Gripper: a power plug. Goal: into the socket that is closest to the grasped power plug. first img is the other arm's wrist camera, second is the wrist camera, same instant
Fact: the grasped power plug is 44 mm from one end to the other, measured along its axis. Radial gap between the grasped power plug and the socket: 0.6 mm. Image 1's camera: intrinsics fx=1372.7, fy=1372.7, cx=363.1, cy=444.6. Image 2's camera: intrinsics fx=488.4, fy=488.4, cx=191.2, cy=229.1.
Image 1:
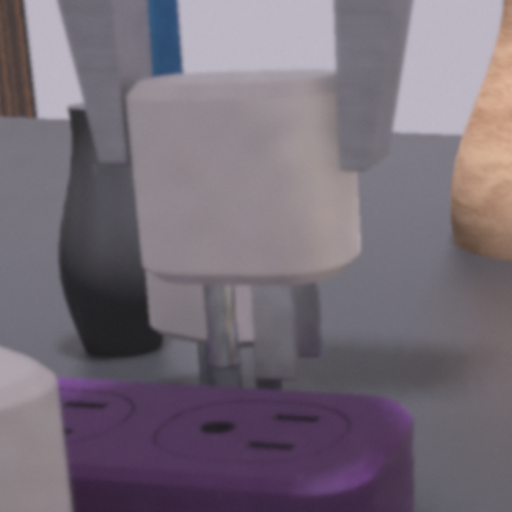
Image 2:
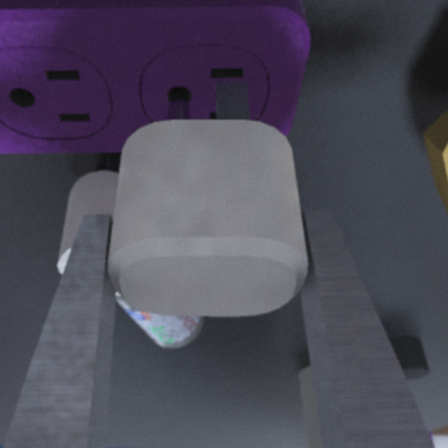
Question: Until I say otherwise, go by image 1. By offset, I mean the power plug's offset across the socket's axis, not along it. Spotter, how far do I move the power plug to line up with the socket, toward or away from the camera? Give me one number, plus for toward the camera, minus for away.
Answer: +4.2 mm

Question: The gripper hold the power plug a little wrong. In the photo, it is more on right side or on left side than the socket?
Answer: Right side

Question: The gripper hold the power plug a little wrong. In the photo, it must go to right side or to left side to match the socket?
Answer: Left side
